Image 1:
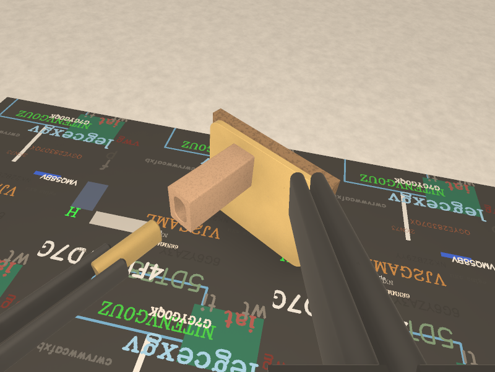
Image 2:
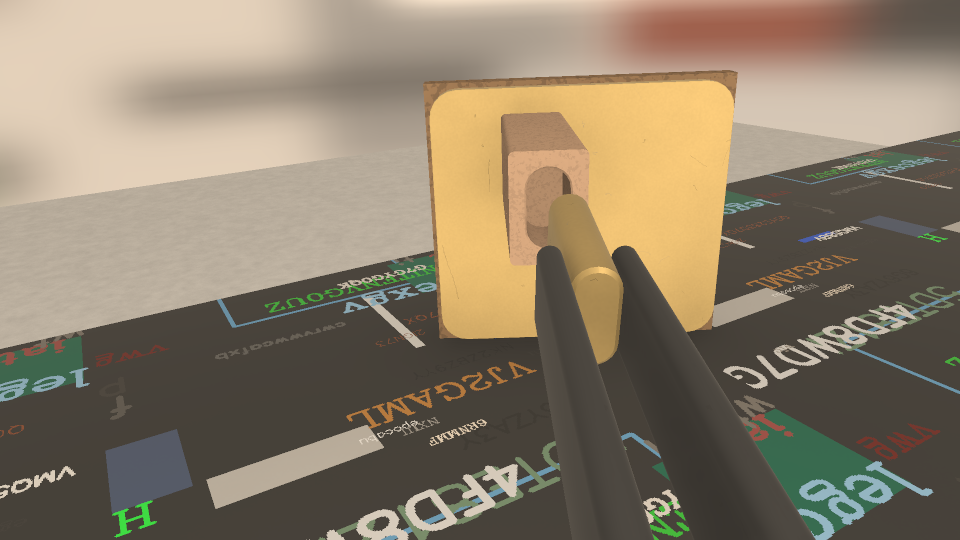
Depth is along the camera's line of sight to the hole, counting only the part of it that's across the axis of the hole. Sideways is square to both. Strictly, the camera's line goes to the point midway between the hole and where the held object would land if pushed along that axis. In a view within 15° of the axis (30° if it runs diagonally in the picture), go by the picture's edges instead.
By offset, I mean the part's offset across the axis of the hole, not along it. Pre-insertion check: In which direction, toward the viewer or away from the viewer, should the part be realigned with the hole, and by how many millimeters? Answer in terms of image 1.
Away from the viewer, 2 mm
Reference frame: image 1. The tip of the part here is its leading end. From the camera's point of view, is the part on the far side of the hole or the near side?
The near side
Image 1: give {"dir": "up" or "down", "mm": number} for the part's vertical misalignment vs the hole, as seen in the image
{"dir": "down", "mm": 2}
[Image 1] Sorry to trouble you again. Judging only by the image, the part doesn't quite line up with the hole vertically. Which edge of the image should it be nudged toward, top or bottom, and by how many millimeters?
Top, 2 mm
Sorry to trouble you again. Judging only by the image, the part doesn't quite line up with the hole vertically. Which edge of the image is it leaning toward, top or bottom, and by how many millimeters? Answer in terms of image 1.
Bottom, 2 mm
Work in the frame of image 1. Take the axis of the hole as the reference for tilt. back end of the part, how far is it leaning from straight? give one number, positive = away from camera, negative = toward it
+2°
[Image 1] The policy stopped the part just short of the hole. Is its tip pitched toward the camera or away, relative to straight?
Its tip is pitched toward the camera.
